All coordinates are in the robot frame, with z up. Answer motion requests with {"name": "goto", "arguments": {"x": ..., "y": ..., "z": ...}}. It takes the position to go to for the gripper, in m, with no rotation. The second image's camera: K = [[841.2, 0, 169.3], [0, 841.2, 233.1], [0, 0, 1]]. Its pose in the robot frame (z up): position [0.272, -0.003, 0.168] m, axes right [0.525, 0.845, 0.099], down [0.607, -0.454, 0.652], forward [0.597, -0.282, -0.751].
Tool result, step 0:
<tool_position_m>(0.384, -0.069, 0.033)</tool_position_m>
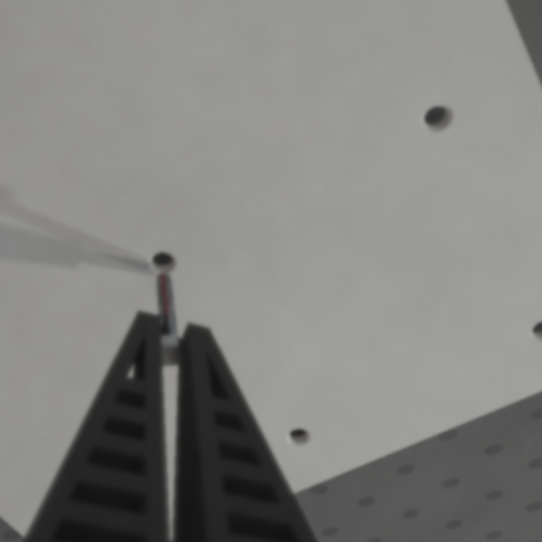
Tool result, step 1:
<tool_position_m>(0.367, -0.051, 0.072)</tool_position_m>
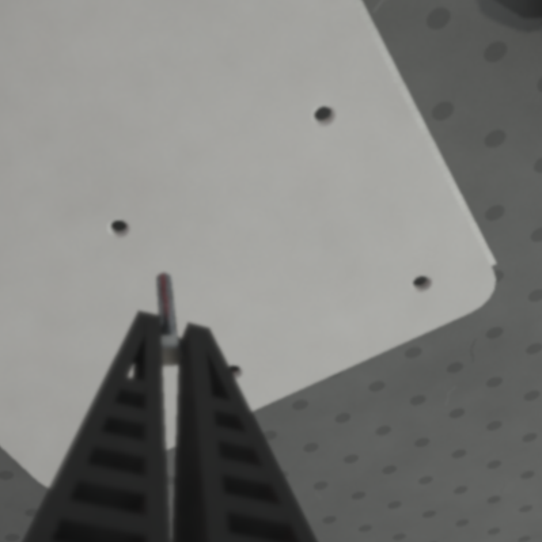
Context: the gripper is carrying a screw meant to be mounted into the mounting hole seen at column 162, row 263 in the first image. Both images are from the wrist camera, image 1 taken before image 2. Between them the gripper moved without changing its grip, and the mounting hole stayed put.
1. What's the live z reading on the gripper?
0.072
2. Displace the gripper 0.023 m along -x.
{"name": "goto", "arguments": {"x": 0.344, "y": -0.051, "z": 0.072}}
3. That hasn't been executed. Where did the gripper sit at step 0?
(0.384, -0.069, 0.033)
